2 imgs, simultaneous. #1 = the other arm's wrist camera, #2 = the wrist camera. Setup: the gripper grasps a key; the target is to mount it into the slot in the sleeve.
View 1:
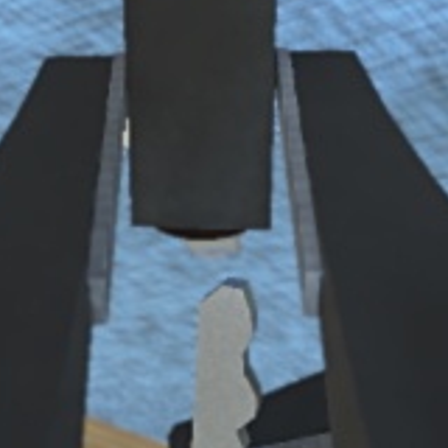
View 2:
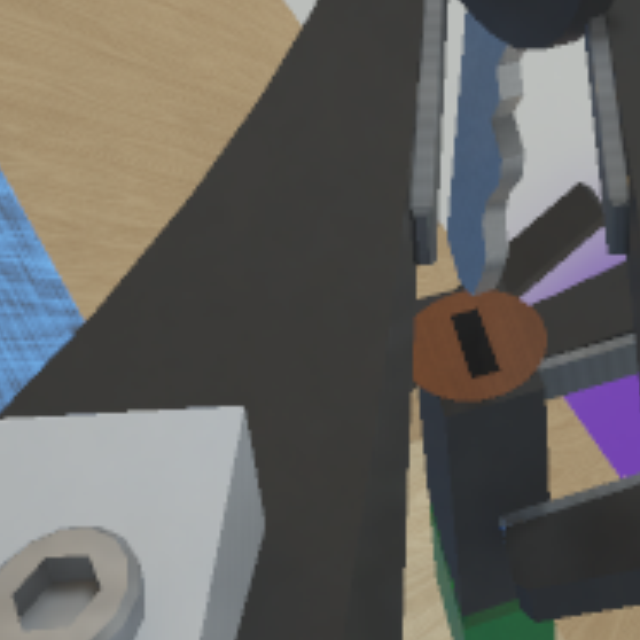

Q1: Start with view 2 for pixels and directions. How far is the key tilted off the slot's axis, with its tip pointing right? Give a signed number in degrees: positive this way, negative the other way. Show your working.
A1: Tip at (476, 284)
20 mm back along its center line: (495, 93)
If it were straight, that would be at (464, 103)
The difference has a component of 31.3 px right
At about 11.9 px/mm, that's 31.3 / 11.9 = 2.6 mm
Its rear end leans asin(2.6 / 20) = 7° that way, so its tip points left
Answer: -7

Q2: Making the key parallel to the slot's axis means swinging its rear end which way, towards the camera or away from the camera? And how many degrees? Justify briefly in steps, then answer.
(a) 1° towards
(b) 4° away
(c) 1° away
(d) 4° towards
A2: If it were straight, the key would be seen about 47° from end-on
It's seen about 51° from end-on
Its rear end leans 51 - 47 = 4° away from the camera, so its tip points towards the camera
Answer: d

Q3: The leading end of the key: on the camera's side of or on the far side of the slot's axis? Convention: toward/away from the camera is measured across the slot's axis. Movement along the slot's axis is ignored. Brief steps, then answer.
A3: View 2: tip at (476, 284), slot at (474, 342)
View 1: tip at (235, 283), slot at (204, 204)
Let g be the gap along the axis, d the offset away from view 2's camera, and s the offset to the right in view 2
s ≈ 0.6 mm
In view 2 it looks 4.9 mm out along the axis: 0.7 g + 0.72 d = 4.9
In view 1 it looks 3.6 mm across the axis (right is positive): -0.99 d + 0.12 s = 3.6
Solving: g = 10.7 mm, d = -3.6 mm
Answer: Camera's side

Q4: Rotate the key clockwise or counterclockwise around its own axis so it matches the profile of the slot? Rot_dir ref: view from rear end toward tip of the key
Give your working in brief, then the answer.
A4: Across its tip, its midline runs from (465, 288) to (487, 280)
Matched to the slot, that would run from (464, 286) to (489, 283)
So it's rolled about 15° counterclockwise
Answer: Clockwise
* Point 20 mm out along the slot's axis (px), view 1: (204, 347)
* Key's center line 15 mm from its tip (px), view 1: (229, 396)
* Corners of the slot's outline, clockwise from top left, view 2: (449, 316), (477, 308), (500, 371), (471, 379)
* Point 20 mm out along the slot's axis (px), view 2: (463, 177)
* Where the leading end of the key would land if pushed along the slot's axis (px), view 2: (482, 371)
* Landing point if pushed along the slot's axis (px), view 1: (236, 204)
